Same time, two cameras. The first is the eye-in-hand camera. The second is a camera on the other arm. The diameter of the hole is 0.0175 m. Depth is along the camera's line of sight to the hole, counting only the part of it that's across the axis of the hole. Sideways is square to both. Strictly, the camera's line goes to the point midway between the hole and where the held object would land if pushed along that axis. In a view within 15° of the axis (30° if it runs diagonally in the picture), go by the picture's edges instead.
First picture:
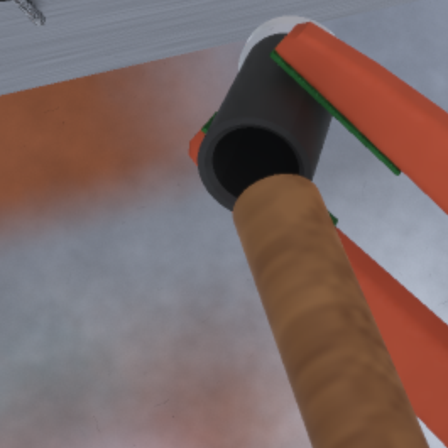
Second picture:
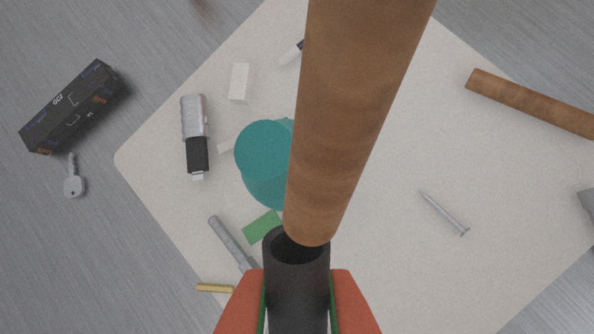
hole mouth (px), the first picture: [254, 169]
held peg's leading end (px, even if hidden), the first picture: [276, 204]
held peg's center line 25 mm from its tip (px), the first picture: [313, 301]
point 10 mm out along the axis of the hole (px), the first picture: [244, 195]
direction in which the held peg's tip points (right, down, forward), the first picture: [-0.37, -0.74, 0.57]
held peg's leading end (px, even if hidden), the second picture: [309, 221]
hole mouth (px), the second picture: [296, 243]
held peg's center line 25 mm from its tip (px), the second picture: [321, 177]
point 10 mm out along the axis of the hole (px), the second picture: [295, 218]
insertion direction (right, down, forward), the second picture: [0.01, 0.88, 0.48]
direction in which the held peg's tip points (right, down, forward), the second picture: [-0.09, 0.55, 0.83]
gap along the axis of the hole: 12.8 mm
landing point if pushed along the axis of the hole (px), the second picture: [309, 253]
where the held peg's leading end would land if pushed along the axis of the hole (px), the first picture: [287, 172]

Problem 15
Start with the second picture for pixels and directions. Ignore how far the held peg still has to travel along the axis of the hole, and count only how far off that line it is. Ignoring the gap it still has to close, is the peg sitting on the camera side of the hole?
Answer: Yes

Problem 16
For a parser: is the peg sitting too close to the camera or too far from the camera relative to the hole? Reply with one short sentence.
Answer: It is too close to the camera.

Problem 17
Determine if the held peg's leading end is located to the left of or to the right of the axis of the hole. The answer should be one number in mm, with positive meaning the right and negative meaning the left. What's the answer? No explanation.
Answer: 4.4

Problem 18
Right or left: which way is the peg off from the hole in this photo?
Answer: It's off to the right.

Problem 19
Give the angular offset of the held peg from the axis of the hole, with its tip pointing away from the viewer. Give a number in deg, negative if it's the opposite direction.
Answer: 28

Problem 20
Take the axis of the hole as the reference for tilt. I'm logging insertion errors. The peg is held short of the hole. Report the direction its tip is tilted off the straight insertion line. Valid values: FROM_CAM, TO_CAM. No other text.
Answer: FROM_CAM
